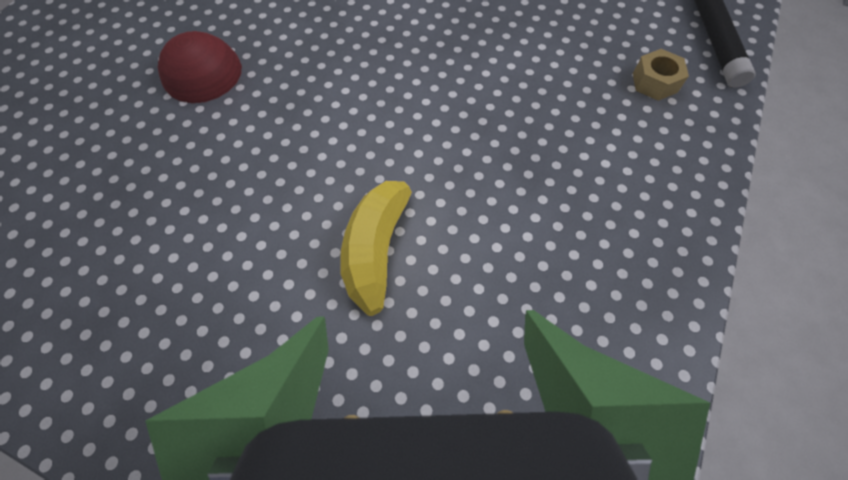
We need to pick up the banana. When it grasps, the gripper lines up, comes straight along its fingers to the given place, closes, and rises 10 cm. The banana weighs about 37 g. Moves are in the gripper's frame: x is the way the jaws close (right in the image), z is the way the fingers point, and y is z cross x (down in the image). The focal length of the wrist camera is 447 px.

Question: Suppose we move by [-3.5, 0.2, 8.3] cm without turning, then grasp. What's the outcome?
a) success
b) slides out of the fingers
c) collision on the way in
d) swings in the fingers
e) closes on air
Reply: e

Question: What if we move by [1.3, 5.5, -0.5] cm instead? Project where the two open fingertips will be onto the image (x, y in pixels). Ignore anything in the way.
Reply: [368, 455] and [552, 449]

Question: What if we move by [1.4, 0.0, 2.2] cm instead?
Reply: [369, 305] and [545, 300]

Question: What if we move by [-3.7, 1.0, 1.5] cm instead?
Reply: [248, 338] and [428, 333]

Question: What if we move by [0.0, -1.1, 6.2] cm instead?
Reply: [348, 251] and [498, 246]

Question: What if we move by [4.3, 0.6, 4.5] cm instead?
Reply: [433, 294] and [591, 289]

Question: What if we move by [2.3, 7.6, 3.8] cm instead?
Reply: [399, 420] and [545, 416]

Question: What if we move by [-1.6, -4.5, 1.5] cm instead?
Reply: [282, 213] and [480, 206]

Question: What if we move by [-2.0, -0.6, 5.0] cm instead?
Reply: [304, 270] and [461, 265]
